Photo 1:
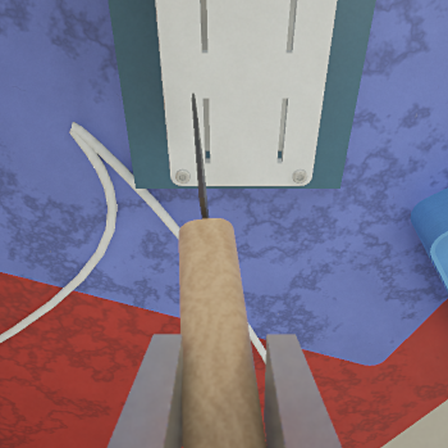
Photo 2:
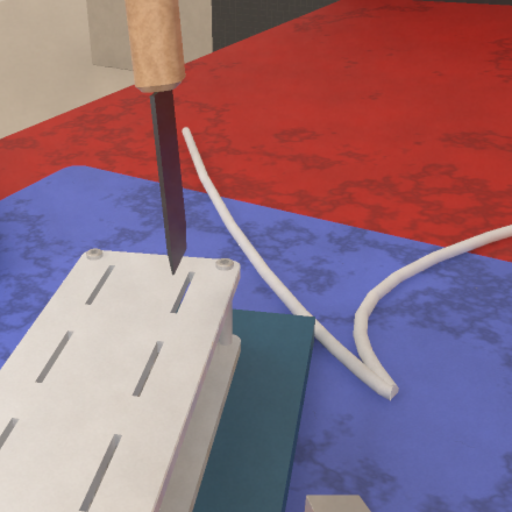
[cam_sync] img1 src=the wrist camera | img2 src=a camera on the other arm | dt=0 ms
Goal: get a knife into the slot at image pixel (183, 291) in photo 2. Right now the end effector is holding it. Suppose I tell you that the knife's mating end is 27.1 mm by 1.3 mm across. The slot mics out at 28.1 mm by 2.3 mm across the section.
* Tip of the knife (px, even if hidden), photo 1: [197, 123]
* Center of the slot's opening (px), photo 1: [206, 132]
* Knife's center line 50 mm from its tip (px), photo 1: [206, 224]
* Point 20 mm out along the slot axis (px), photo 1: [205, 156]
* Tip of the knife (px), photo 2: [179, 261]
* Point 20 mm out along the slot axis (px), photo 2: [181, 240]
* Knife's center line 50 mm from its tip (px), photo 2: [162, 104]
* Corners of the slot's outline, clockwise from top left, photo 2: [189, 271], [195, 272], [176, 313], [170, 312]
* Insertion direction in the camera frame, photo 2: [0.10, 0.87, 0.49]
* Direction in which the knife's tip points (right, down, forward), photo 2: [0.14, 0.93, 0.35]
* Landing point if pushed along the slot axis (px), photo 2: [181, 311]
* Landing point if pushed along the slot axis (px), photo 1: [199, 102]
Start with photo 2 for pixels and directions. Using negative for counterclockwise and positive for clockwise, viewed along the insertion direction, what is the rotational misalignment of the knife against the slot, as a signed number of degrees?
-4.2°
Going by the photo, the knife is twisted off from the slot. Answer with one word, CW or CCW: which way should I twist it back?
CW
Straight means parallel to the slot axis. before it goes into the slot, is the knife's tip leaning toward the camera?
yes
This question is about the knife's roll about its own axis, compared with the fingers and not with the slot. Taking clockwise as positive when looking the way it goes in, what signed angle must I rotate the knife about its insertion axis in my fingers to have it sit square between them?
3.9°
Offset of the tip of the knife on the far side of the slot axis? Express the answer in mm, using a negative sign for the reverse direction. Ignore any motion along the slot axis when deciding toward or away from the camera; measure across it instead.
-12.5
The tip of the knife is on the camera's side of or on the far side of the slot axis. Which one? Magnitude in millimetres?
Camera's side, 12.5 mm
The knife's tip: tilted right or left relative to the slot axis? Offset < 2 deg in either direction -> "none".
Right
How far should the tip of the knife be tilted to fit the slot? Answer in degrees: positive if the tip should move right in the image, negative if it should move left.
-3.3°
